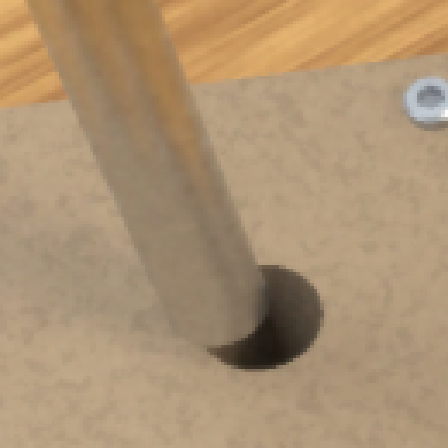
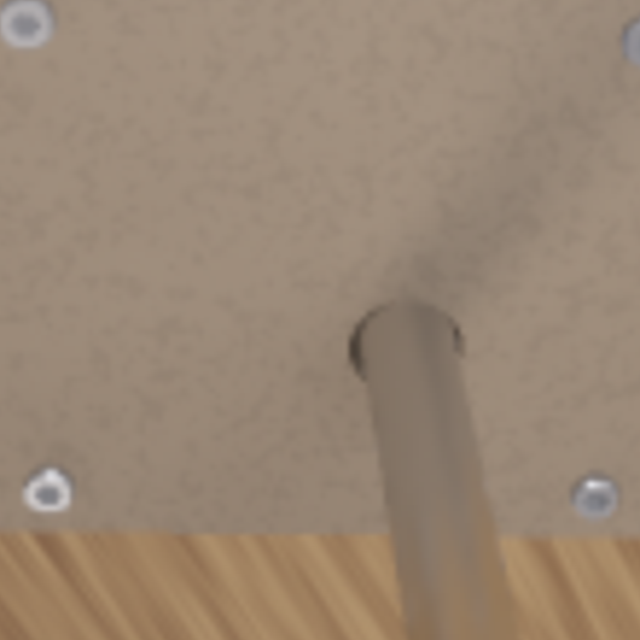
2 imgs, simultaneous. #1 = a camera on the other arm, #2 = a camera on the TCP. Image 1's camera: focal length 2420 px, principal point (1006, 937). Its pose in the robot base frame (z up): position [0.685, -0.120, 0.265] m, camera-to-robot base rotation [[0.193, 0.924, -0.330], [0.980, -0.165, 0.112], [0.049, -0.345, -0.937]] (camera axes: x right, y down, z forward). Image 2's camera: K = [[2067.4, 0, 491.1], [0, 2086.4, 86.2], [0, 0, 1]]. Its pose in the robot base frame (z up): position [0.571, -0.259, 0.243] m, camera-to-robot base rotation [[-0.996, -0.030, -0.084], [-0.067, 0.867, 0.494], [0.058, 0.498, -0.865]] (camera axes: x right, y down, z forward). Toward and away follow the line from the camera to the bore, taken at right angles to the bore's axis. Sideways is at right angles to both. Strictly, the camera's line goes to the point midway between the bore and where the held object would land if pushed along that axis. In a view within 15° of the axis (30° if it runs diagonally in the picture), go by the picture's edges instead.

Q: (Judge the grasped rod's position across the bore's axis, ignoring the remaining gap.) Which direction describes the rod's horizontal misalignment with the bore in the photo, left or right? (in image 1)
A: Left
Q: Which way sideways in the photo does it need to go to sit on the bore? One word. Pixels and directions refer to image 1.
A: right
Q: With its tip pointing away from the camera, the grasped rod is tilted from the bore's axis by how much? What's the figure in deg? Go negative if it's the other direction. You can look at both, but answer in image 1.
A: -5.2
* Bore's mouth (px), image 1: (259, 317)
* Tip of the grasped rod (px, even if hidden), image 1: (220, 311)
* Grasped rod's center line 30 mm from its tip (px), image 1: (101, 23)
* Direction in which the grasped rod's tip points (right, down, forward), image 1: [-0.02, 0.43, 0.90]
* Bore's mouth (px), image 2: (406, 348)
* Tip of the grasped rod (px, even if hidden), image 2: (406, 334)
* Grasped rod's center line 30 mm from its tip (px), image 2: (451, 575)
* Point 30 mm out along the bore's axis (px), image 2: (414, 591)
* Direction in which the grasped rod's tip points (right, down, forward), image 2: [-0.15, -0.49, 0.86]
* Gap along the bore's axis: 2 mm
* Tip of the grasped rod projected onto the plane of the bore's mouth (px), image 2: (405, 323)
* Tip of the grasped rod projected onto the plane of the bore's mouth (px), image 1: (225, 323)
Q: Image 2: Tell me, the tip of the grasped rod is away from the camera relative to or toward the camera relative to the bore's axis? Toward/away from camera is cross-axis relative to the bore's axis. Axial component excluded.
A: Toward
